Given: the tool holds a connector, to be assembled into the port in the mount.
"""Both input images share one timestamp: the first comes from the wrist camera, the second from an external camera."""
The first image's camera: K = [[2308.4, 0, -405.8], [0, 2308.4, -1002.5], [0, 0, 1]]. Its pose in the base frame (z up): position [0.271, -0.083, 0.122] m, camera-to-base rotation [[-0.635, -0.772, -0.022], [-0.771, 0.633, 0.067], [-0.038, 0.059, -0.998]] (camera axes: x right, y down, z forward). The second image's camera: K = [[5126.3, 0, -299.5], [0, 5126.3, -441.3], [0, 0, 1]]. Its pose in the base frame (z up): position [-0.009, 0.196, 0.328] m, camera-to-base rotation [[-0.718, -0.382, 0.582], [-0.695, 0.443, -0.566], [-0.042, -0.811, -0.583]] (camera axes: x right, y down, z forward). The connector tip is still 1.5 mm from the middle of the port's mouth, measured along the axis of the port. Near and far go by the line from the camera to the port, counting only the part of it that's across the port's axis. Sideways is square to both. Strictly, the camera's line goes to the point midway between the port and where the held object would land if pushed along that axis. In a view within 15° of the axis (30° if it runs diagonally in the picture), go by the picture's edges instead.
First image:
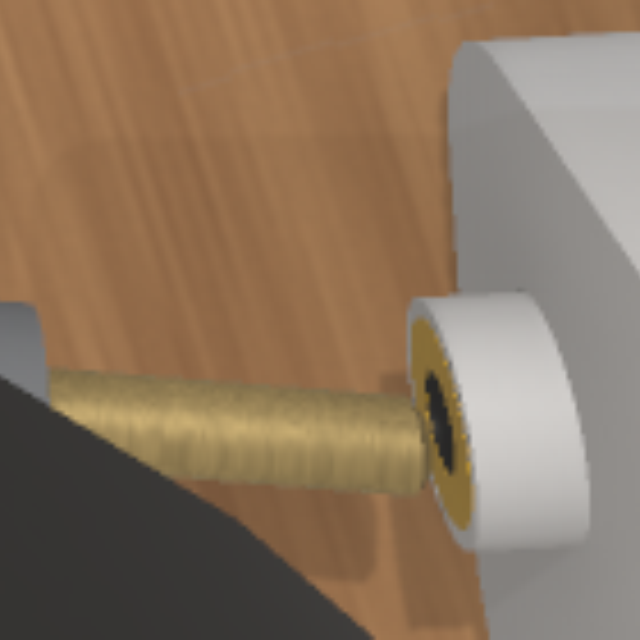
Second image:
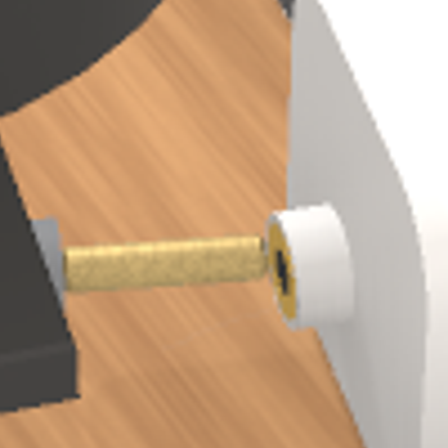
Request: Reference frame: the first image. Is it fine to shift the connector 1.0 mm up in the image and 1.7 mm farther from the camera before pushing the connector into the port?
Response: No. Tilt the connector's back end 6 degrees down in the image and 5 degrees farther from the camera, pivoting on its tip. Then make that move, and push it straight in.
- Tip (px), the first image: (421, 446)
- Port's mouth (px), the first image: (440, 421)
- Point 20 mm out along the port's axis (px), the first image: (16, 443)
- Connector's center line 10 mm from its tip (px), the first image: (205, 429)
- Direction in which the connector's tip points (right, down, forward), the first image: [1.00, 0.06, -0.03]
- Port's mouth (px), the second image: (282, 271)
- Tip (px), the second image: (265, 256)
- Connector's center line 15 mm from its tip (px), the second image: (93, 268)
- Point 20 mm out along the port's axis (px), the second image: (59, 309)
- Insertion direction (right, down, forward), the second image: [0.98, -0.15, 0.13]
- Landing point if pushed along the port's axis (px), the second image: (282, 253)
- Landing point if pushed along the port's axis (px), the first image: (454, 445)
